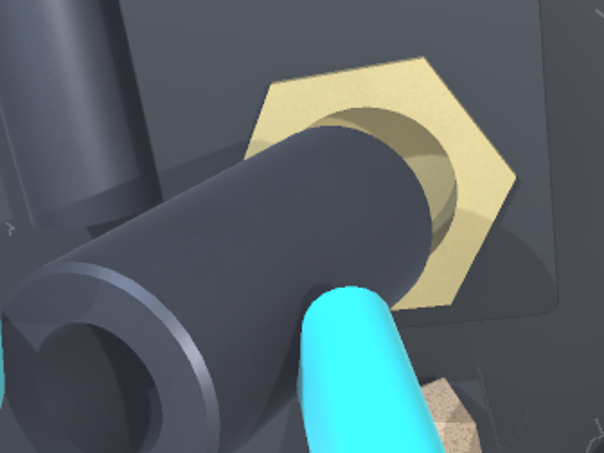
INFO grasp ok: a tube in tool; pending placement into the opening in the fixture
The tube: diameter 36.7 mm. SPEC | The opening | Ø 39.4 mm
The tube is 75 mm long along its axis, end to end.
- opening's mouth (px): (363, 197)
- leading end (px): (336, 223)
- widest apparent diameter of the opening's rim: 184 px
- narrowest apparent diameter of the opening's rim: 173 px
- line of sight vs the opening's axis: 19°
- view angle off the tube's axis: 31°
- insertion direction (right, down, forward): [0.25, -0.45, 0.86]
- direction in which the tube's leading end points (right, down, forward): [0.55, -0.40, 0.73]
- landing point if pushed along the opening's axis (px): (352, 168)
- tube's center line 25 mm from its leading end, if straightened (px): (322, 274)
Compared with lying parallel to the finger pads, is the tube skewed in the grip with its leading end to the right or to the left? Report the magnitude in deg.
right, 33°
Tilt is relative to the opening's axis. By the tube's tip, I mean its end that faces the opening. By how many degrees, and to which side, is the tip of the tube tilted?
19° to the right
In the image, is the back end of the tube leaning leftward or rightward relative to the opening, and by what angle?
Leftward, 19°
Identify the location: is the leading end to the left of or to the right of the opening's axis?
left
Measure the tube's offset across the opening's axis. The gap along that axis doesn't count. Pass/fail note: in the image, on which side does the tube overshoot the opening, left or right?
Left
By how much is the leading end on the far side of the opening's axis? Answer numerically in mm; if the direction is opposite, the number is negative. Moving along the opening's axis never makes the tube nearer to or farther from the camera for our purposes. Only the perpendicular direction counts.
-6
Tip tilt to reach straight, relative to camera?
4° away from the camera.
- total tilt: 19°
